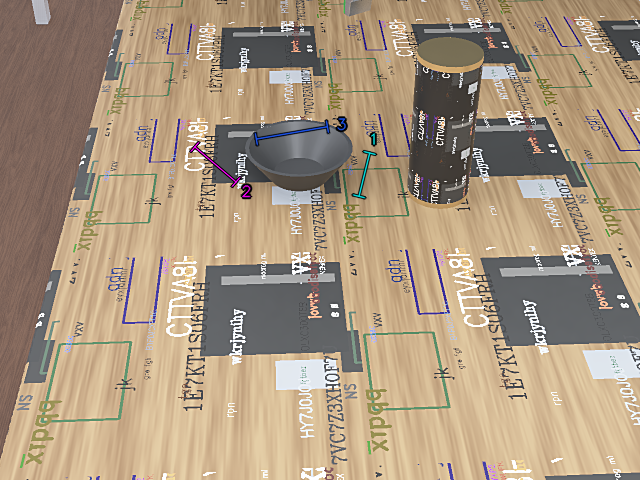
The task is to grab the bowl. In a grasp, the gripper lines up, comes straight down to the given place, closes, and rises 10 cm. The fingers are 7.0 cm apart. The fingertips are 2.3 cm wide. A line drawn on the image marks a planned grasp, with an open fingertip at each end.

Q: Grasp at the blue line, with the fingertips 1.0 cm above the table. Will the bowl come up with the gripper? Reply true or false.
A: false

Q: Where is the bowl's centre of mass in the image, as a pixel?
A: (299, 162)
